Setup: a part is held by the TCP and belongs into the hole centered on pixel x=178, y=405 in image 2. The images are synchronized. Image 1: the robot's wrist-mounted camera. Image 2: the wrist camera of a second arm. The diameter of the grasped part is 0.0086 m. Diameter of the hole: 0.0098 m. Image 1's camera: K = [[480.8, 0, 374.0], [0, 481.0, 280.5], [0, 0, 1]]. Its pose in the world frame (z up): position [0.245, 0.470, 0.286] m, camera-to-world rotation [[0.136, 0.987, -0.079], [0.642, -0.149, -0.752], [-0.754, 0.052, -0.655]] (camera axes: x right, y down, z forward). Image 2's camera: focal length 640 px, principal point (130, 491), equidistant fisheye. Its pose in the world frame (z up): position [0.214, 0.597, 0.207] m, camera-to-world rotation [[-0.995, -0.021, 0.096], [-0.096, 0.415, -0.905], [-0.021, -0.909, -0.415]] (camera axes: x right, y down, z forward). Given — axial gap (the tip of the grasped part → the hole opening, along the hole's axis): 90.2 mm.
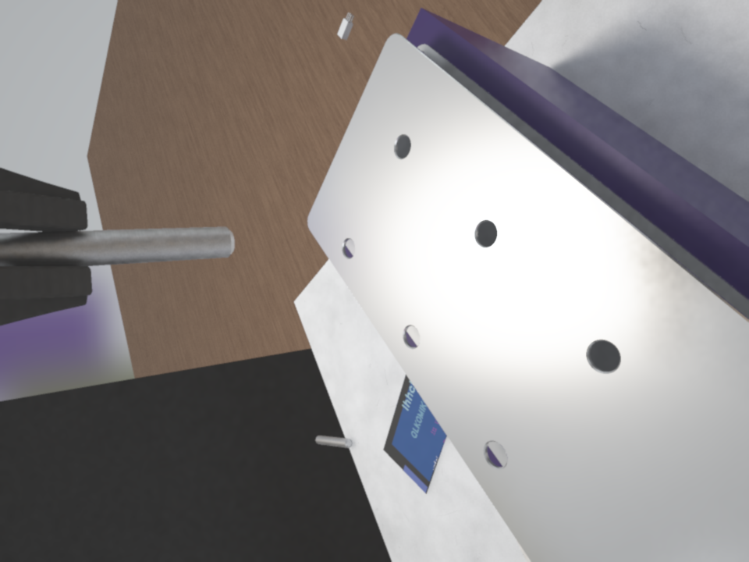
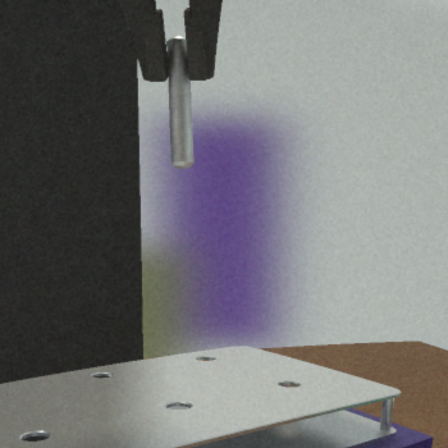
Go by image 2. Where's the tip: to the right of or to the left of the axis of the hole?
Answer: right
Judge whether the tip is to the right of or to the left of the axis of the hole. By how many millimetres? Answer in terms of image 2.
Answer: right, 1.9 mm
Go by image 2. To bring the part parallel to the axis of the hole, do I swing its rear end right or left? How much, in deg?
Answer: right, 1 degree
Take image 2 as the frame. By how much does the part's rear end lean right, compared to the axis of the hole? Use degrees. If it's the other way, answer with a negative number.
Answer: -1
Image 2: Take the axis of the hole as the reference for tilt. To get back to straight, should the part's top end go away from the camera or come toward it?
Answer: Toward
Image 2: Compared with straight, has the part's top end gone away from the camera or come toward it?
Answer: Away
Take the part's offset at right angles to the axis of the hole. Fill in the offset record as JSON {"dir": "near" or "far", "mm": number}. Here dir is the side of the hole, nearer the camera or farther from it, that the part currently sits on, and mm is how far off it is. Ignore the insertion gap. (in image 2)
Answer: {"dir": "far", "mm": 21.6}
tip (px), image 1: (231, 241)
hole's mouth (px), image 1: (485, 233)
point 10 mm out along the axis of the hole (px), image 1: (468, 233)
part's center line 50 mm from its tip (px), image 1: (12, 251)
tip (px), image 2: (182, 167)
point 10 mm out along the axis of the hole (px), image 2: (178, 380)
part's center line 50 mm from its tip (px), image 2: (177, 50)
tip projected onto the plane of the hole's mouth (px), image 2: (183, 390)
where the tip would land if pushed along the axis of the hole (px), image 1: (441, 242)
